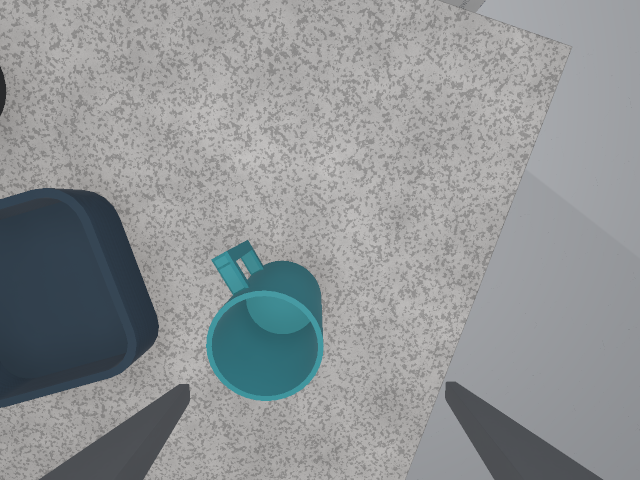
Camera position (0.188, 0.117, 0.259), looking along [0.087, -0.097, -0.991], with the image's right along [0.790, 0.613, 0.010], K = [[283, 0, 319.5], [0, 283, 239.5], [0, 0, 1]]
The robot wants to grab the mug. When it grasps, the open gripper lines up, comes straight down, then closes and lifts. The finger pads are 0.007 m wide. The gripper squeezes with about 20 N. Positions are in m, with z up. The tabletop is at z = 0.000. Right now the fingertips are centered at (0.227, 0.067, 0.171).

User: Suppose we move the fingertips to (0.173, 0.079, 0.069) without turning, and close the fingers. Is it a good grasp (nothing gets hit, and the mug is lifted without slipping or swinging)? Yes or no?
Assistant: No
